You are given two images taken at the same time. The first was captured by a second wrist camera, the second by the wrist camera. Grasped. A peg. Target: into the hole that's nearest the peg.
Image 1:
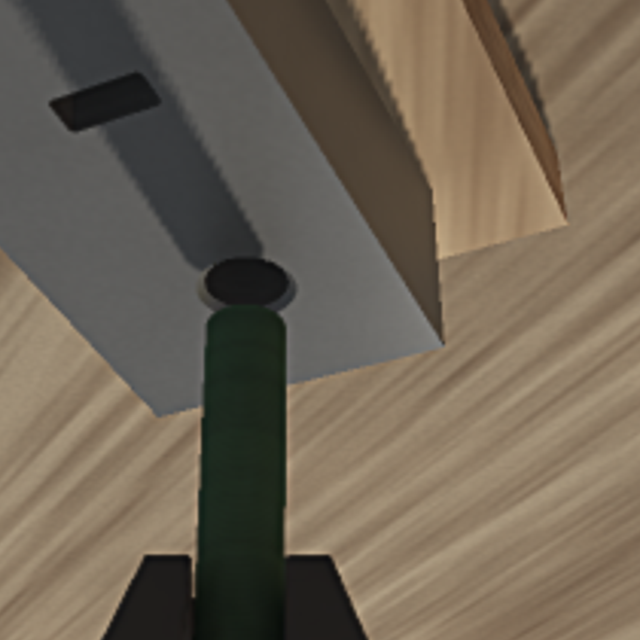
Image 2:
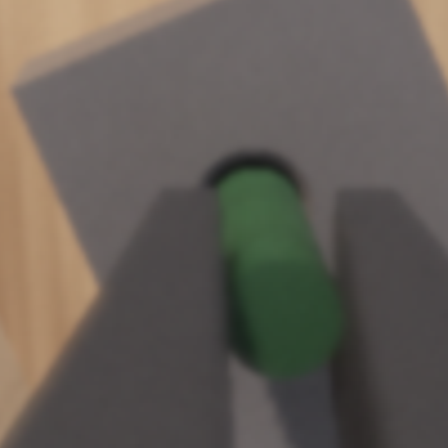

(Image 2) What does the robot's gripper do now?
It's lined up and straight, so push it straight in.
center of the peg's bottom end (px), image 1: (245, 328)
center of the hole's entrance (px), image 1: (246, 288)
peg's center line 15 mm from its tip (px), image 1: (242, 503)
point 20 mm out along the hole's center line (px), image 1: (241, 519)
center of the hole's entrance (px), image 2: (253, 208)
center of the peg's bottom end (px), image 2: (255, 217)
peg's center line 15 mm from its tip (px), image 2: (267, 263)
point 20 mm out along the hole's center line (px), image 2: (268, 270)
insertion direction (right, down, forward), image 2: [0.00, -0.07, 1.00]
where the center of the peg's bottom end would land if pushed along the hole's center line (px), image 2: (253, 207)
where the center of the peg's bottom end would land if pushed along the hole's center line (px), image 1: (246, 289)
